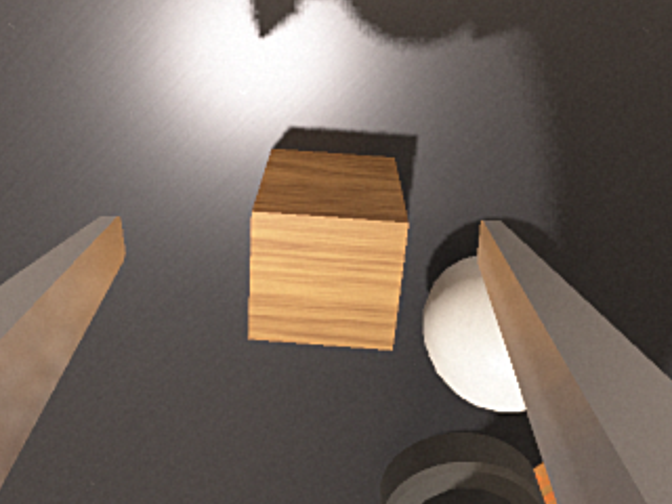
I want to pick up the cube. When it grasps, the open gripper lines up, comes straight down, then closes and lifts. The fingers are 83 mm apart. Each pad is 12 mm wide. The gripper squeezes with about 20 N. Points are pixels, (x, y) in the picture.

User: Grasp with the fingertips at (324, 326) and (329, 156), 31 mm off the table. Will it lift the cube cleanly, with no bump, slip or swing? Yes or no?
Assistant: Yes
